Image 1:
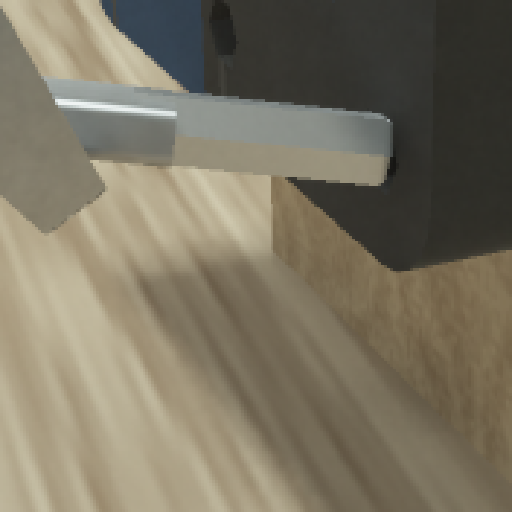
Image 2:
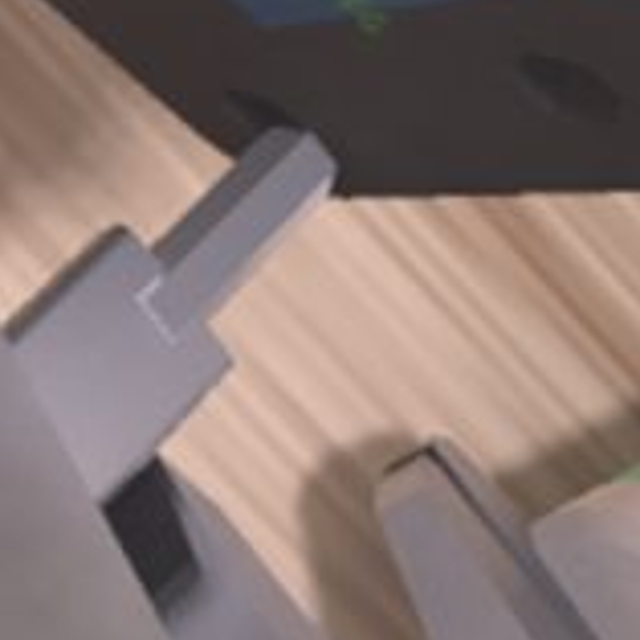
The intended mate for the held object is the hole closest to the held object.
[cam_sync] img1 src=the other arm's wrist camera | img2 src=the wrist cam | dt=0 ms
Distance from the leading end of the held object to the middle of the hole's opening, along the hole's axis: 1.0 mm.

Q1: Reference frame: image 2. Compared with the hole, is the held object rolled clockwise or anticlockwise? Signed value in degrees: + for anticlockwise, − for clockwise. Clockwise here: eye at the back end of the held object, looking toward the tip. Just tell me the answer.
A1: 10.3
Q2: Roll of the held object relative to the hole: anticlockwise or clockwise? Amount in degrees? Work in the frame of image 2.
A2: anticlockwise, 10.3°
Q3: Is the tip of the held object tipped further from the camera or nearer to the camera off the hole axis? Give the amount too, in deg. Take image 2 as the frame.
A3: further, 16.8°
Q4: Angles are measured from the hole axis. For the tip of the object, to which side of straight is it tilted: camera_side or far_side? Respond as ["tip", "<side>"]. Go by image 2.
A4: ["tip", "far_side"]
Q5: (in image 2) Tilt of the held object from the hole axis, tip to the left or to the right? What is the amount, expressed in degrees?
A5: right, 11.6°
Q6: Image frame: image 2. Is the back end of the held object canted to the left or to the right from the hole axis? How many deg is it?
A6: left, 11.6°
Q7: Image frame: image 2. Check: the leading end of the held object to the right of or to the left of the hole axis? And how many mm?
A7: right, 4 mm
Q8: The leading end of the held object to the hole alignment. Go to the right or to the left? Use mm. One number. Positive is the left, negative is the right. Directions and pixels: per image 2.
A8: 4
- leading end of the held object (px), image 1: [385, 150]
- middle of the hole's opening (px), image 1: [377, 152]
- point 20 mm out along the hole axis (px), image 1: [138, 192]
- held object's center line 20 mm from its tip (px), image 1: [125, 123]
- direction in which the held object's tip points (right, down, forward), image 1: [0.98, 0.08, 0.21]
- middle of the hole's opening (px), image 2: [262, 118]
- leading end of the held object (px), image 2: [303, 158]
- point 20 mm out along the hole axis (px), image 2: [125, 359]
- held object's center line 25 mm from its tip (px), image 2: [85, 380]
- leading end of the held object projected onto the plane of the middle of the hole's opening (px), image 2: [309, 146]
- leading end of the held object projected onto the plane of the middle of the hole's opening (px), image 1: [396, 148]
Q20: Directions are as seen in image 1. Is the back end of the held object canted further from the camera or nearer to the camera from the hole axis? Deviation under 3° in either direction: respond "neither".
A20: further
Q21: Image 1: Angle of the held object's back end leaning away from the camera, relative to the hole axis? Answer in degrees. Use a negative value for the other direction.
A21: 13.8
